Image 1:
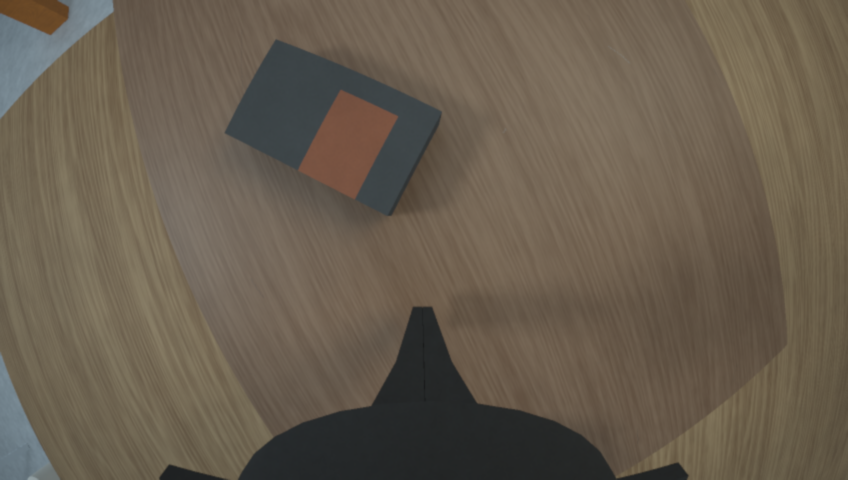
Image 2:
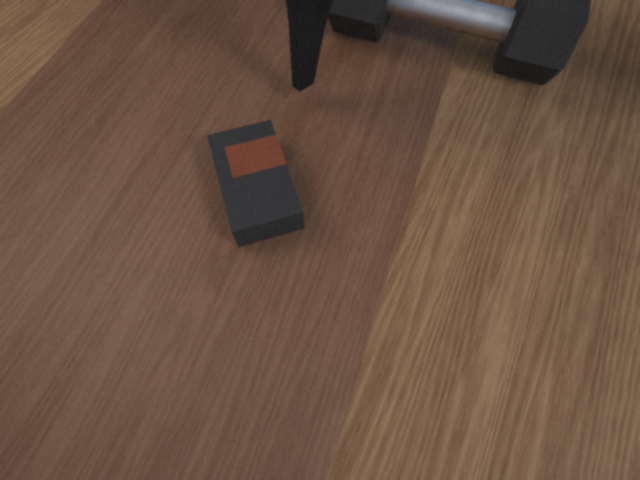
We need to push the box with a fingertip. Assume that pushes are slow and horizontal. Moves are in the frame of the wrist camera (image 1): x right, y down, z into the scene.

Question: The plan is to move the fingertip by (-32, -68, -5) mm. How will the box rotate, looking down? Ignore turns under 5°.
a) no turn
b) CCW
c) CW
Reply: b

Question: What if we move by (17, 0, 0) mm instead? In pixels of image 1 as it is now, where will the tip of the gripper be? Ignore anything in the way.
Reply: (460, 322)

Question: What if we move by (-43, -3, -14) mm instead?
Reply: (314, 322)
